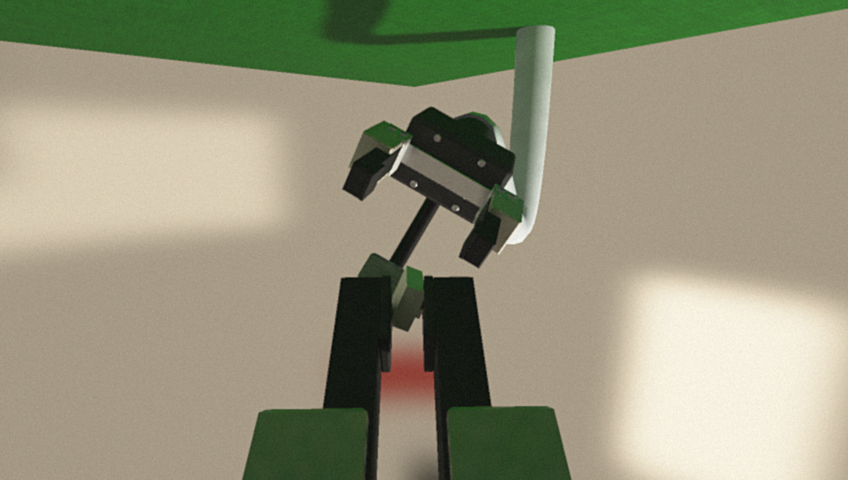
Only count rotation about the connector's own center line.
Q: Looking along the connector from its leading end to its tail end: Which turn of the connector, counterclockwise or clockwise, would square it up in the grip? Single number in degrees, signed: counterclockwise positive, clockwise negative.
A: -23
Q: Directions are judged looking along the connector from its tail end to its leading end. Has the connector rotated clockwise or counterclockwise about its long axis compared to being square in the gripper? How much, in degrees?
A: 23° clockwise
